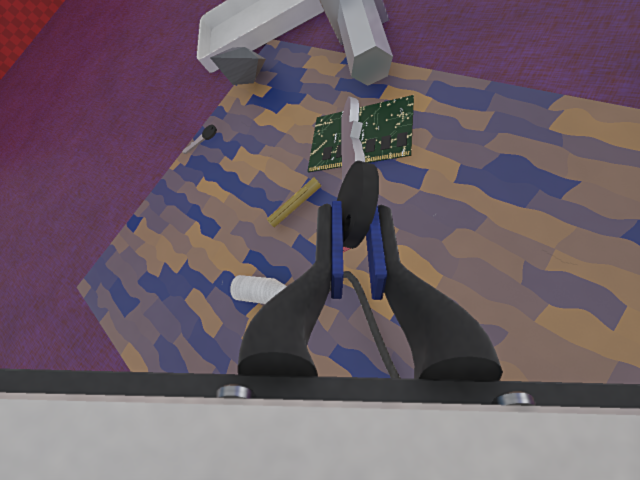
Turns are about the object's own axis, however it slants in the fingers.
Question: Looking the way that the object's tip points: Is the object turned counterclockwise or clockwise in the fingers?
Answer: Clockwise

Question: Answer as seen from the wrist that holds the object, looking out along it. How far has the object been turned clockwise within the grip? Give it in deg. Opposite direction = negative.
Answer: 18

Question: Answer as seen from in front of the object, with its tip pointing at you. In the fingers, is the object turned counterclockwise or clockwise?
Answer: Counterclockwise
